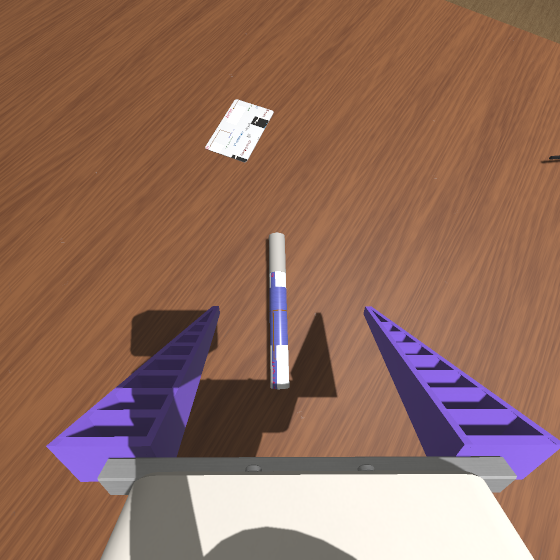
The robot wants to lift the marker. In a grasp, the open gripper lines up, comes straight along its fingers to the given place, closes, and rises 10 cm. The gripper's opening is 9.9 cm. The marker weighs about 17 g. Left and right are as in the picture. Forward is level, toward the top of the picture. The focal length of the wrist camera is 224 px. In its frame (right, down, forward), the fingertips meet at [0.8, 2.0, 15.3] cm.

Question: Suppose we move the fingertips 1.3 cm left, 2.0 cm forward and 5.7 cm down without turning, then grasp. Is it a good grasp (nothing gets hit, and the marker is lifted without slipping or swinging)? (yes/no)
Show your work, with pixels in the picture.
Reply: Open fingertips: [222, 297] and [326, 297]
Their height above the table: 0.5 cm
Way in: clear.
The fingers overlap it by 1.8 cm from their tips.
Width at the pads: 1.5 cm
Once gripped, the pads press on it head-on.
Weight: about 17 g
Center of mass: [278, 304]
The pads can hold that.
Answer: yes

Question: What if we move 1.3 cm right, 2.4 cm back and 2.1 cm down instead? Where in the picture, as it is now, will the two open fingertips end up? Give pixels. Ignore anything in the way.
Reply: [242, 346] and [375, 346]

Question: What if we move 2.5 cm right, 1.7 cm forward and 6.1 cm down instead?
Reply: [262, 301] and [364, 301]

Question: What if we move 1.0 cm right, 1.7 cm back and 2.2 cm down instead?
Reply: [238, 337] and [368, 337]

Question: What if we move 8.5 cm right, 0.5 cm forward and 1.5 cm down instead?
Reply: [338, 305] and [468, 306]
